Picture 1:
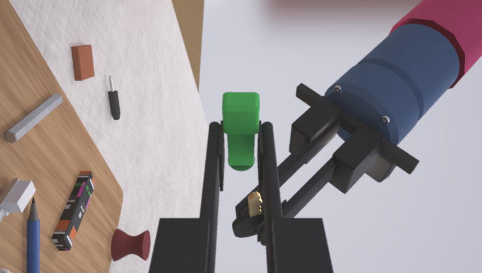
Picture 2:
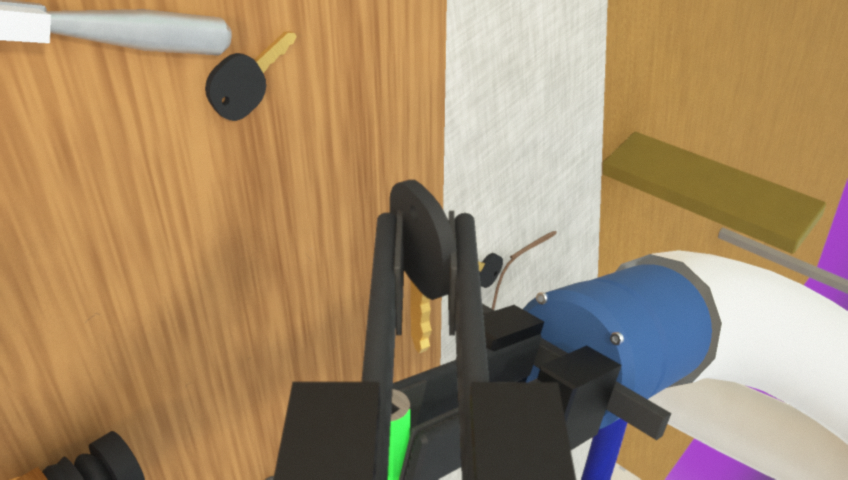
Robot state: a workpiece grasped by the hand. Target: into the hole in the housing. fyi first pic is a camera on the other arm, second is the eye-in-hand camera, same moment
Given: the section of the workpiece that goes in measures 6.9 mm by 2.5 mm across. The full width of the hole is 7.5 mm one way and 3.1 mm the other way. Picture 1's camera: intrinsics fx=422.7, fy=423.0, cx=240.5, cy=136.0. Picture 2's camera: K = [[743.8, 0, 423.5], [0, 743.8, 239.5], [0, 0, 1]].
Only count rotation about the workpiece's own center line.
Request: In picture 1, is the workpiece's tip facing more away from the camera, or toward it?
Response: toward
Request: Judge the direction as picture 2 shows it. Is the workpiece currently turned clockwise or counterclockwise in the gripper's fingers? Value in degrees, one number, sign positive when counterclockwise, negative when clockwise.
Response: 28.5
